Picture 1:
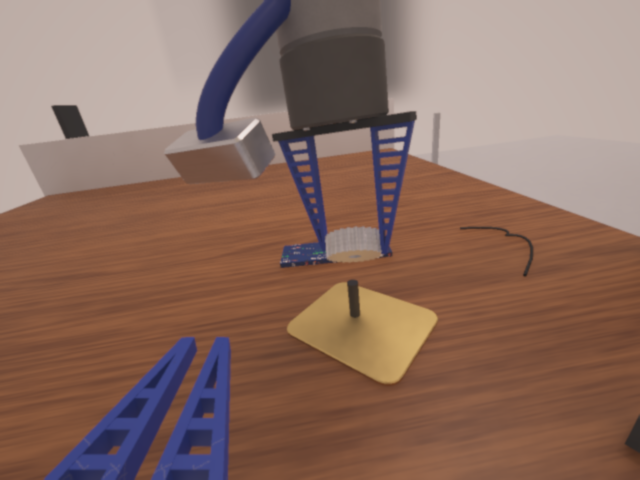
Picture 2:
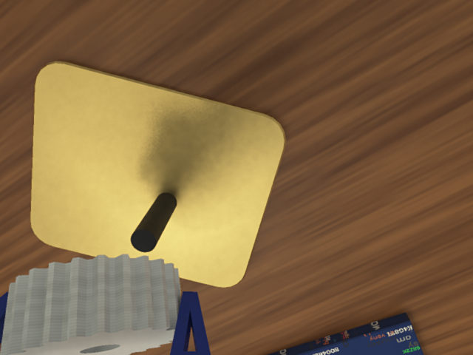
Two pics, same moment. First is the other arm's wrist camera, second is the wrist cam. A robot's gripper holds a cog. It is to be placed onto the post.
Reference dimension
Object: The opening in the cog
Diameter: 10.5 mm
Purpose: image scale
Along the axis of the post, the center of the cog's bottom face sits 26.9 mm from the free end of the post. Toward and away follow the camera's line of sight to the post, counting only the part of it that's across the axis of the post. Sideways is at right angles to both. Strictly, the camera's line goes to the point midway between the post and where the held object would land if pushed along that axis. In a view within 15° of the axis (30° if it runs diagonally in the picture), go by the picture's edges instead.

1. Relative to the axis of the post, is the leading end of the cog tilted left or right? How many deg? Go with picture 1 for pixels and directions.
0 degrees
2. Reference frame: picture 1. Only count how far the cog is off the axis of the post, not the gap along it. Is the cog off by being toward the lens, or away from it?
Toward the lens, 2.9 mm.
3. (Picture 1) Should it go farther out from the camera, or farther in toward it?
Farther out from the camera, 2.9 mm.
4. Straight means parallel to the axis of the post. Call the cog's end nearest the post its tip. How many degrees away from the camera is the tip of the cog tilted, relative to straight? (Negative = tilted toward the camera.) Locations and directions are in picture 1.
-41°
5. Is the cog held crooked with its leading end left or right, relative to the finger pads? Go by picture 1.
Right
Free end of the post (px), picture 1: (352, 282)
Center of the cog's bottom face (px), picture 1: (354, 256)
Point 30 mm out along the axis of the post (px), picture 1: (350, 251)
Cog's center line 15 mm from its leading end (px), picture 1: (353, 239)
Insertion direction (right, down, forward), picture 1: [0.11, 0.90, 0.42]
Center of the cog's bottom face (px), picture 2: (100, 283)
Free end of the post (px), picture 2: (143, 241)
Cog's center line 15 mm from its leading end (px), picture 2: (100, 336)
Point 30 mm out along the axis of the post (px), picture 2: (111, 294)
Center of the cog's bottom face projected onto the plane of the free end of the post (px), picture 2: (131, 237)
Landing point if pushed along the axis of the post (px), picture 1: (356, 284)
